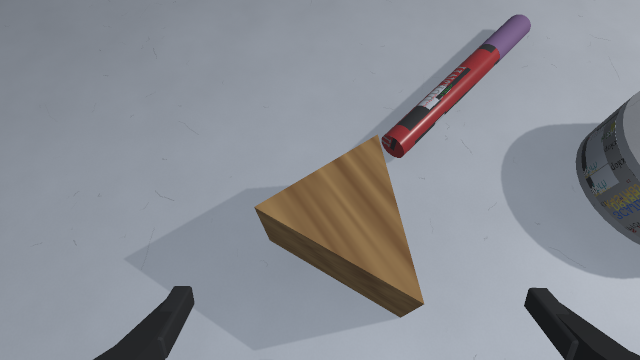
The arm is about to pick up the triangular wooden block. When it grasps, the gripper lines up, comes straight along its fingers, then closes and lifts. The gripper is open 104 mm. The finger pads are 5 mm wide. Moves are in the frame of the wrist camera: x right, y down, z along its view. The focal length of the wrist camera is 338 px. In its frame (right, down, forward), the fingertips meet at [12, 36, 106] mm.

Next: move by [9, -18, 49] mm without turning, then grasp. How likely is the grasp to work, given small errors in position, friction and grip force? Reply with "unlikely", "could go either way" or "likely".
could go either way

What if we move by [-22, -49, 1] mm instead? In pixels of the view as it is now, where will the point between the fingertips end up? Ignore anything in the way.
[289, 140]

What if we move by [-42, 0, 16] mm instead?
[236, 280]

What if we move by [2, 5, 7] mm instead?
[361, 304]

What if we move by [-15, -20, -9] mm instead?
[310, 236]
